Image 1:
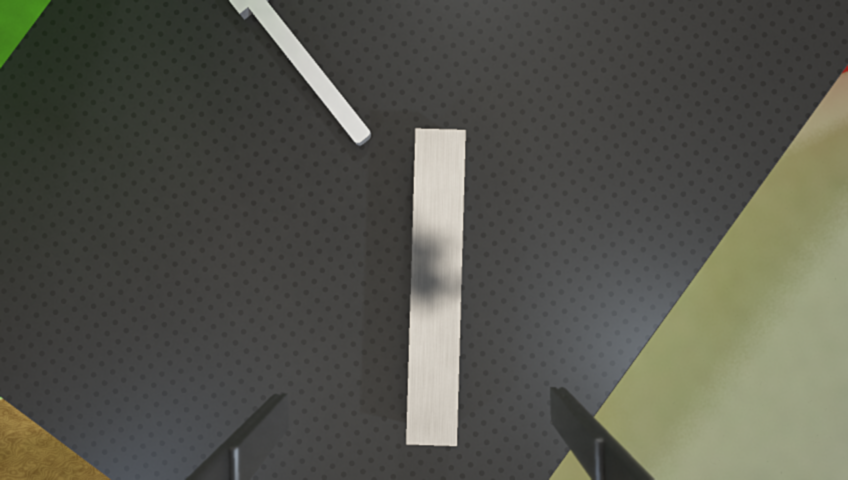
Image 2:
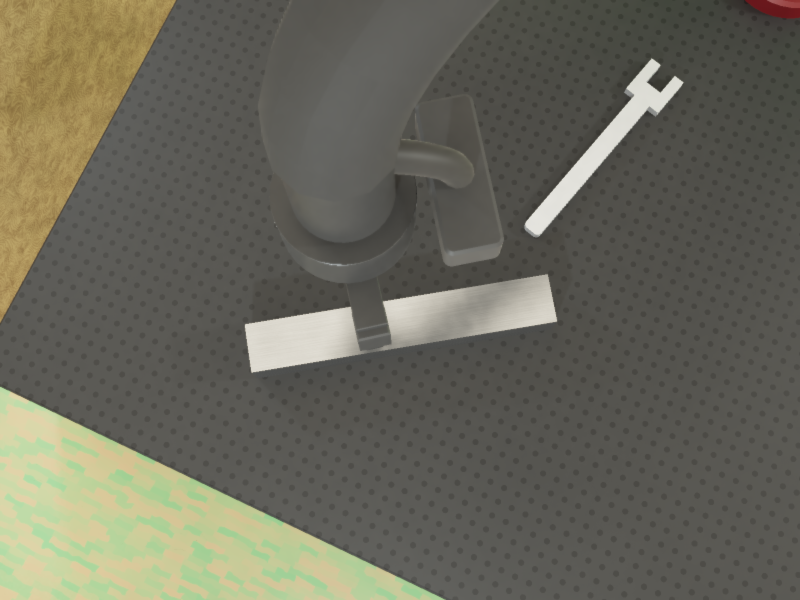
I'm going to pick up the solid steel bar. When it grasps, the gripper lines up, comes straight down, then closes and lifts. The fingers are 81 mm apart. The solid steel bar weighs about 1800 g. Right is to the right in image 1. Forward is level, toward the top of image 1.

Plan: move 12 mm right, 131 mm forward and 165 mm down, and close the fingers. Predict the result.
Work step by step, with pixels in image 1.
Open fingertips: (384, 136) and (495, 133)
Their height above the table: 12 mm
Way in: clear.
The fingers overlap it by 20 mm from their tips.
Width at the pads: 33 mm
Once gripped, the pads press on it head-on.
Weight: about 1800 g
Center of mass: (435, 284), 106 mm horizontally from the middle of where it's gripped
That's more twist than the pads can resist.
Answer: It swings in the fingers, since they grip too far from its center of mass.

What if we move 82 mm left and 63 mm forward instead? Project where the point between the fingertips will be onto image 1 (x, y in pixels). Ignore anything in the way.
(157, 204)

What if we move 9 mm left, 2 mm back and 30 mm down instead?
(397, 380)

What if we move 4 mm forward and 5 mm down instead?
(419, 388)

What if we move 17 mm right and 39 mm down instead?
(462, 368)

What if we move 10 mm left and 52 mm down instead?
(397, 359)

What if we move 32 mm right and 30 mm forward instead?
(523, 311)

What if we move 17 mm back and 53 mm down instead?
(421, 398)

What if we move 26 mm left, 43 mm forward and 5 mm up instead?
(331, 268)
